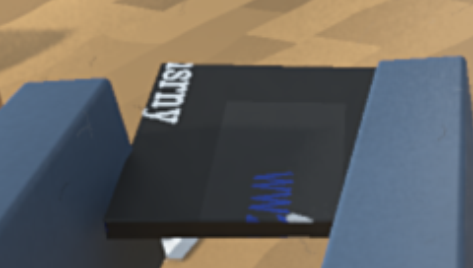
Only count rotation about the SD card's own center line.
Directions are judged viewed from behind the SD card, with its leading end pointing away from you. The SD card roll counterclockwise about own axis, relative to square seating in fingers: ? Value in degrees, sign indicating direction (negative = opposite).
-9
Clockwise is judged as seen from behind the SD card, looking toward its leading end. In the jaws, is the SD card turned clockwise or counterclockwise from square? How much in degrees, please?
Clockwise, 9°
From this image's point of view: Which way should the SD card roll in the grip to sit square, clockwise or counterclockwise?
Counterclockwise
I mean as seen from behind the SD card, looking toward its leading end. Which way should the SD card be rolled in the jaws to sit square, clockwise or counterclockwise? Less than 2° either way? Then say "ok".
Counterclockwise
